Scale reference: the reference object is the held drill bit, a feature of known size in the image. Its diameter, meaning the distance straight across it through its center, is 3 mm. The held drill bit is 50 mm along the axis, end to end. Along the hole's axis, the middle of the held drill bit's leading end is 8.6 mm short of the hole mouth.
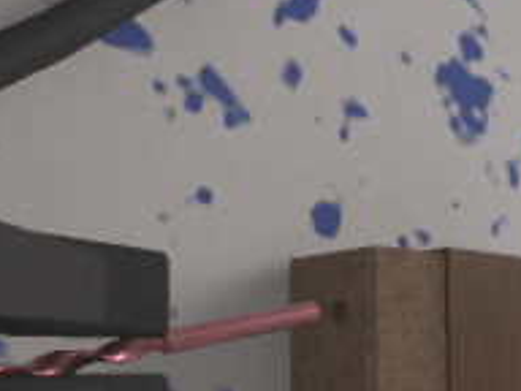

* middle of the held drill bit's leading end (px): (314, 311)
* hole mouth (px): (339, 312)
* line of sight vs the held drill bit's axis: 54°
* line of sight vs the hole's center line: 53°
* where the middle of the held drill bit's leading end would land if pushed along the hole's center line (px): (363, 314)
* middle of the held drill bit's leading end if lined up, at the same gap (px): (289, 310)
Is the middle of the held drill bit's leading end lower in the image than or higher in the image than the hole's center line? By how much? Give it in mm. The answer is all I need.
0 mm
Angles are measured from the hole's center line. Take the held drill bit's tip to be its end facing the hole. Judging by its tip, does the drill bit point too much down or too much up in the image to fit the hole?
up
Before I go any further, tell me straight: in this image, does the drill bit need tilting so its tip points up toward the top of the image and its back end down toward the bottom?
No
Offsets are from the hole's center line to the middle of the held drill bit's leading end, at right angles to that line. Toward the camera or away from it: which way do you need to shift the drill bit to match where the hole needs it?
Away
